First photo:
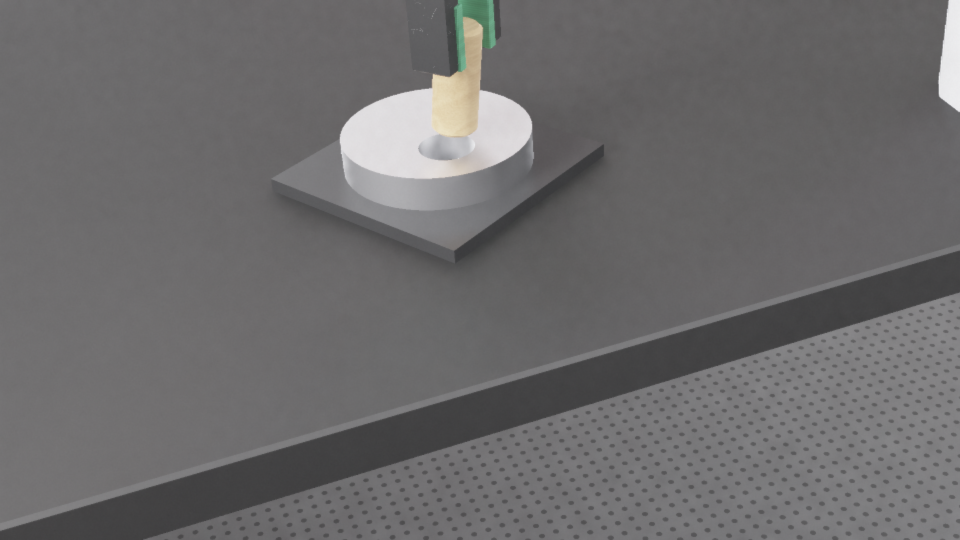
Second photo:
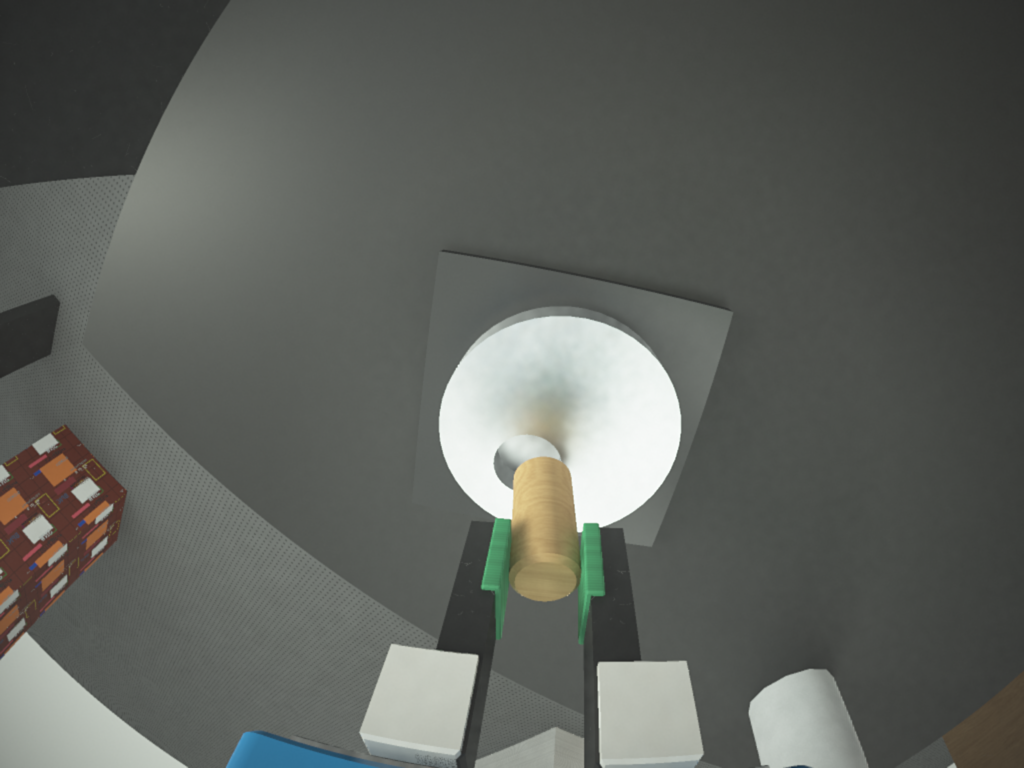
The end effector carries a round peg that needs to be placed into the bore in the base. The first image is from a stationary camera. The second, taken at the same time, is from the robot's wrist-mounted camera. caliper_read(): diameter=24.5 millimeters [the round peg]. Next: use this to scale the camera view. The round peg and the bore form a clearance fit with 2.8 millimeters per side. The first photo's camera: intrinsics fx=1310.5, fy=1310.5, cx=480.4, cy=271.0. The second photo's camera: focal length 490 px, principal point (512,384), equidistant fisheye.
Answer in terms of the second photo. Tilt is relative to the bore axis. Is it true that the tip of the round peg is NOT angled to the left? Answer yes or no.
no
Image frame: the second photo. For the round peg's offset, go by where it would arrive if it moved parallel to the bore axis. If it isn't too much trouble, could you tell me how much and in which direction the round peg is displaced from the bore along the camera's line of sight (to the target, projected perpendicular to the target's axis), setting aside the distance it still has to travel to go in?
0.9 mm away from the camera
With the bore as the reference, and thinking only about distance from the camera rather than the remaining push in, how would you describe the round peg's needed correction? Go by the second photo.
Closer to the camera
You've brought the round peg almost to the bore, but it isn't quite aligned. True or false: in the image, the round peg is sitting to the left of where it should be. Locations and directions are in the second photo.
False
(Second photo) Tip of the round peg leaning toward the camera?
Yes
